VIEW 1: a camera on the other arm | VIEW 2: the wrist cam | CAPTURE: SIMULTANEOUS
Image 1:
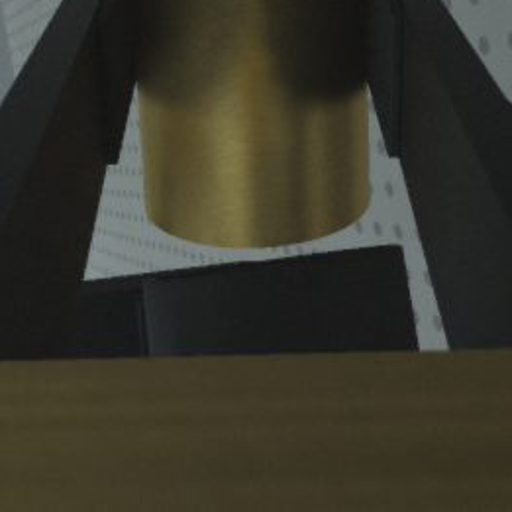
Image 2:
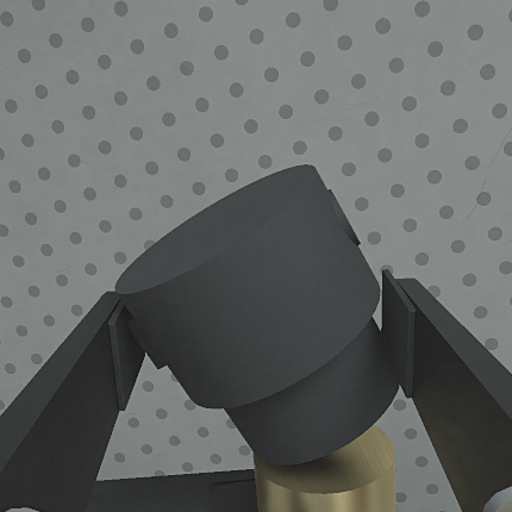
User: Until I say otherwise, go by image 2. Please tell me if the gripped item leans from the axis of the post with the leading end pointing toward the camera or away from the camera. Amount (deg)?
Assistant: Away, 3.4°
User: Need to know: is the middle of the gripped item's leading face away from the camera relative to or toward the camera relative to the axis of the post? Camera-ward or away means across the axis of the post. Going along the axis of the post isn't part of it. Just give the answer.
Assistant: Away
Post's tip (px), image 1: [257, 198]
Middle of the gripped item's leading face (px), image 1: [272, 262]
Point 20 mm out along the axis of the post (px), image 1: [265, 357]
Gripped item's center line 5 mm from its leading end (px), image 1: [278, 306]
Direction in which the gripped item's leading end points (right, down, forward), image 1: [-0.14, -0.97, 0.22]
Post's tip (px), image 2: [323, 450]
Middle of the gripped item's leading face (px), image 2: [324, 404]
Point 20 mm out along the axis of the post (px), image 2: [317, 349]
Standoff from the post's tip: 8.5 mm
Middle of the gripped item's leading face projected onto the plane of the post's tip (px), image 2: [326, 445]
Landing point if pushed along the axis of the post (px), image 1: [269, 193]
